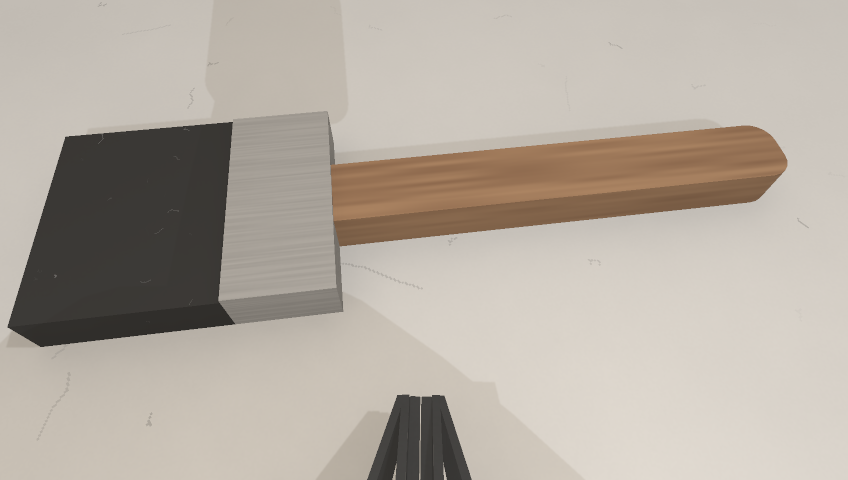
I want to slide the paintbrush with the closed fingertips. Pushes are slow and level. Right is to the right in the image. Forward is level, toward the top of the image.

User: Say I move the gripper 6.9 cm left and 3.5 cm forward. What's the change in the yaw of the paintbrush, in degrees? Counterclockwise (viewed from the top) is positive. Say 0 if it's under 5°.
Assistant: -9
